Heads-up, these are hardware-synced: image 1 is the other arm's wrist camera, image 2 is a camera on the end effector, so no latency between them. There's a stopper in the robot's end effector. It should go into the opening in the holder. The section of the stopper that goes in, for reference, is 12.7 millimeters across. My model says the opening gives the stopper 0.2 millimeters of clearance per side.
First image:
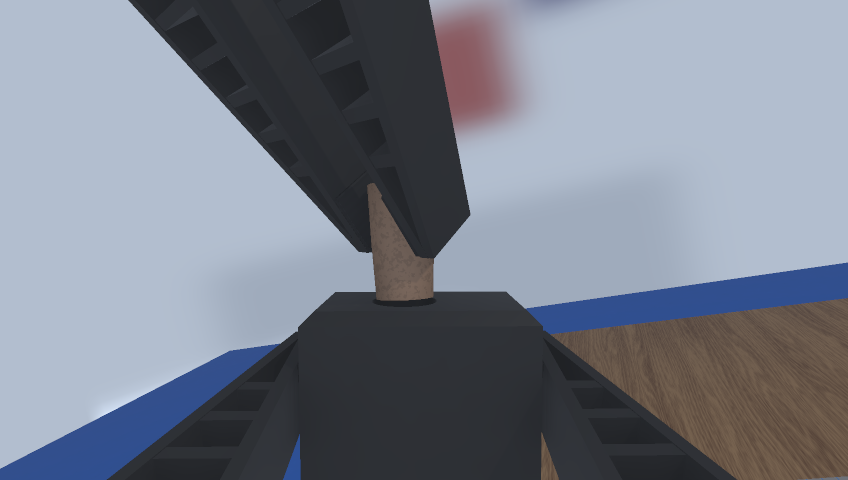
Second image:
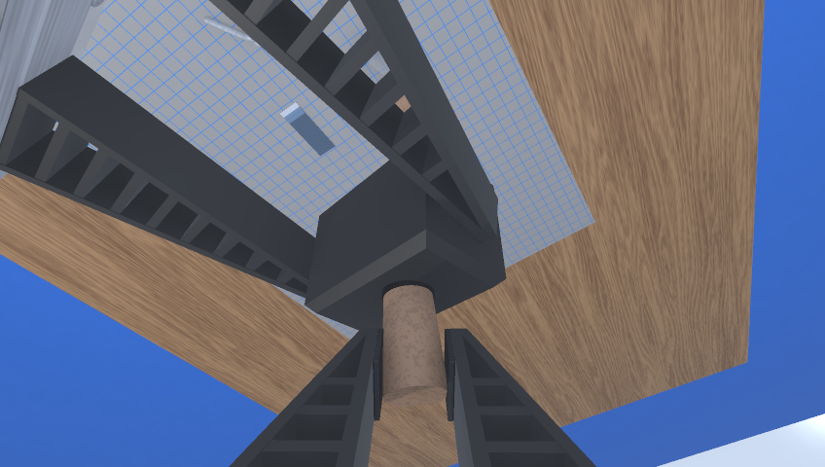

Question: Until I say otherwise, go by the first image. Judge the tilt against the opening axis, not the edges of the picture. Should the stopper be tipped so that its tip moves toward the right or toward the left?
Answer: Its tip should move toward the left.
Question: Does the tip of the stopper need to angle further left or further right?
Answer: Further left
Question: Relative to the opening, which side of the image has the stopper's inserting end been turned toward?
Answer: Right
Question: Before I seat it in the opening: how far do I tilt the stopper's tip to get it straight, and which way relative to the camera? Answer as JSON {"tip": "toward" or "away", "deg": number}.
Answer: {"tip": "away", "deg": 4.6}
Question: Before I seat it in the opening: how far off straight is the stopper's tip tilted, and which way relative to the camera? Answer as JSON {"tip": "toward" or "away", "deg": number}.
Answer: {"tip": "toward", "deg": 4.6}
